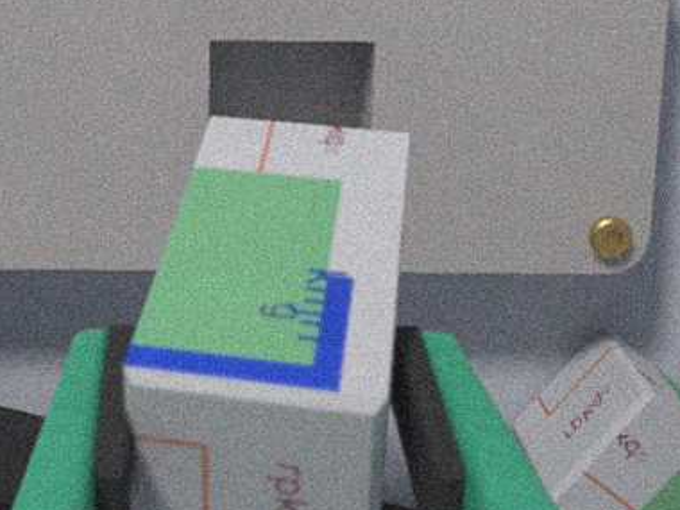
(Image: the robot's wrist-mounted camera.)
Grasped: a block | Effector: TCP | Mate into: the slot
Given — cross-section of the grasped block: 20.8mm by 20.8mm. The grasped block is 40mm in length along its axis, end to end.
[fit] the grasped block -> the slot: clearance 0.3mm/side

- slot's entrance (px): (290, 121)
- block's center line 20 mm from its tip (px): (283, 322)
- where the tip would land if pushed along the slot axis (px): (288, 129)
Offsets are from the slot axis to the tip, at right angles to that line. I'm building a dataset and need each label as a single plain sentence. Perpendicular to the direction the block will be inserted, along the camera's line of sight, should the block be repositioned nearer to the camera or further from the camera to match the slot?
It should be repositioned nearer to the camera.
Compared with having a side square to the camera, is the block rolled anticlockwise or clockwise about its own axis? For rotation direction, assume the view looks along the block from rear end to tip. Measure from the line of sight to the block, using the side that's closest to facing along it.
anticlockwise
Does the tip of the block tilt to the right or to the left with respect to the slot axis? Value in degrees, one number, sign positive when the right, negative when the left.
15
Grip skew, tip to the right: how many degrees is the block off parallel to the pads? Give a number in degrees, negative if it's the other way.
11
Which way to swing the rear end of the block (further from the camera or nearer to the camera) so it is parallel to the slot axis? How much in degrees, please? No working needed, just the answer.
13 degrees nearer
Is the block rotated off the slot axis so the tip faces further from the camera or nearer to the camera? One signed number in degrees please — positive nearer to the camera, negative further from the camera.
13
